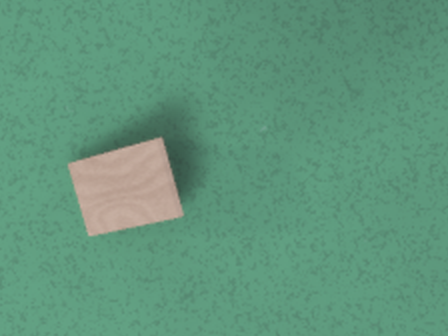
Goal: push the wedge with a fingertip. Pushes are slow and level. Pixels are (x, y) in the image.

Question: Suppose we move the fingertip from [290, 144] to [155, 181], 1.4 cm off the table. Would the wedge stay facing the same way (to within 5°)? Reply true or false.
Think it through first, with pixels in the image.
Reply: In the image, it goes mostly left.
The center of mass is at [136, 184].
The push's line passes through the center of mass.
Pushing left, through the center of mass, slides it with almost no turn.
Answer: true
